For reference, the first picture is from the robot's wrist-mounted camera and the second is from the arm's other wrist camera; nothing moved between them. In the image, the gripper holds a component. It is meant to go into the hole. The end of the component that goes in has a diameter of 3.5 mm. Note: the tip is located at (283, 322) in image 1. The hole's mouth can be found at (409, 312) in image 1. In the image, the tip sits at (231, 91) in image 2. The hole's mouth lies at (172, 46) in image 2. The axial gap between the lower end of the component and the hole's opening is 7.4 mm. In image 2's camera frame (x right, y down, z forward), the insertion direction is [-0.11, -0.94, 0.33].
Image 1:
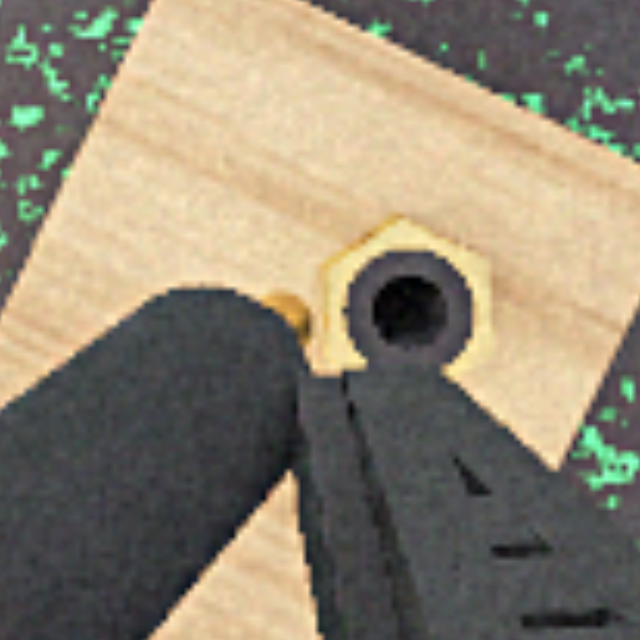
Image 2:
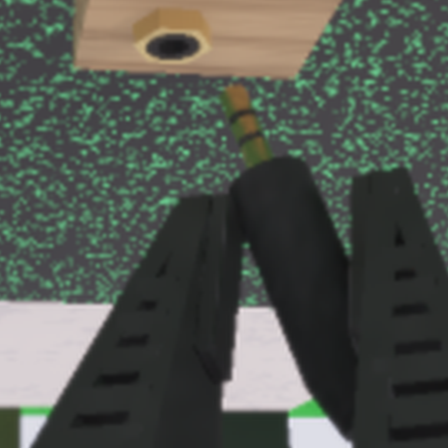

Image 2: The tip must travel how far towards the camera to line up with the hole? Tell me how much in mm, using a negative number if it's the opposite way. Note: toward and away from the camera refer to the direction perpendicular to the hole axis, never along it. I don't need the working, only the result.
-1
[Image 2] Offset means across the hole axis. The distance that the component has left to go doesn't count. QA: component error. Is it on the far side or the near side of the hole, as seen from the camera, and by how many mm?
Near side, 1 mm
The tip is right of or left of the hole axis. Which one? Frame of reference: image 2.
Right
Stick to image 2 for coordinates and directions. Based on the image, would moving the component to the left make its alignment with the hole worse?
No
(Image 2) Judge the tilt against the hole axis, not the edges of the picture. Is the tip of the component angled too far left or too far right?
Too far left
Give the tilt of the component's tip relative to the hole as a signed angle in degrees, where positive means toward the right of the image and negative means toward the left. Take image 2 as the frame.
-15°
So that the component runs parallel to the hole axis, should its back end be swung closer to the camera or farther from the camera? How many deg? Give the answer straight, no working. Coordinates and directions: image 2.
Farther, 10 degrees
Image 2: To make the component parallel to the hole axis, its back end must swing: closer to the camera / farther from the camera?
Farther
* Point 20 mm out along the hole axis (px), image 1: (456, 365)
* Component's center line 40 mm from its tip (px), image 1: (8, 580)
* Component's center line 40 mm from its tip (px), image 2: (350, 376)
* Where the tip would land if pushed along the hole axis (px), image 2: (228, 38)
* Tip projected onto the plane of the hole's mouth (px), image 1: (276, 305)
